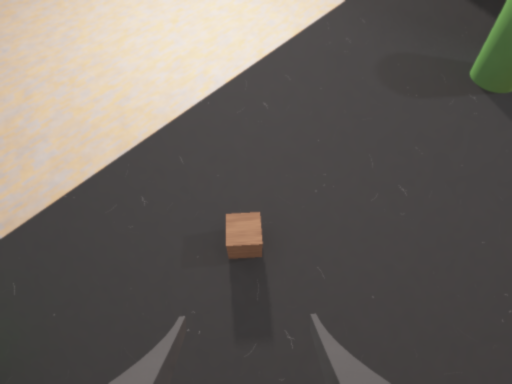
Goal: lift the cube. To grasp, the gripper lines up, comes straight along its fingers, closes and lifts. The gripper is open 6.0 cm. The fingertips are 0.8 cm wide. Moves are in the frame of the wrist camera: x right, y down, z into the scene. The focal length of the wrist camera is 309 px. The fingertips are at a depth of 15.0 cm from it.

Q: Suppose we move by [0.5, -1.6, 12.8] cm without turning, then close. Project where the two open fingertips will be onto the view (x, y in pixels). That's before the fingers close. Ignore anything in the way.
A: [223, 244] and [290, 243]

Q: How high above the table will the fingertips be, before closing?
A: 1.2 cm

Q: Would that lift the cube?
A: Yes.
